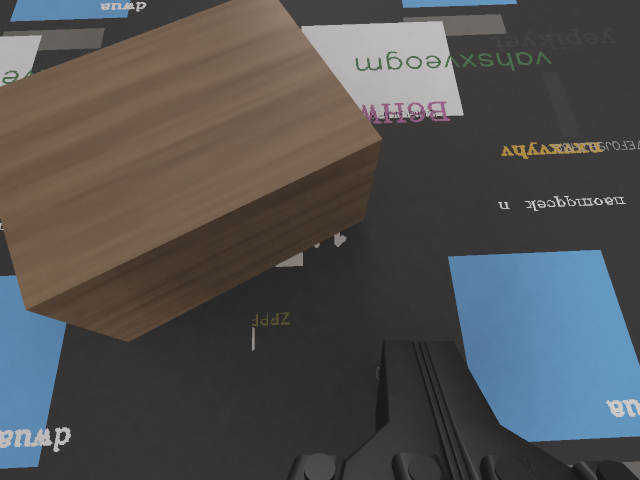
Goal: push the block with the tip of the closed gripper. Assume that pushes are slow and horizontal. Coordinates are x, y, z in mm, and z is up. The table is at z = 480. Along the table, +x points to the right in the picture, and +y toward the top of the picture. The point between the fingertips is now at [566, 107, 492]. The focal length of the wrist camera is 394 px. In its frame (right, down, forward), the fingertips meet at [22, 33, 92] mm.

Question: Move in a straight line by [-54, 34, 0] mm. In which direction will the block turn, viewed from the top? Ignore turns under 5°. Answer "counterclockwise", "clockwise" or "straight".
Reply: clockwise
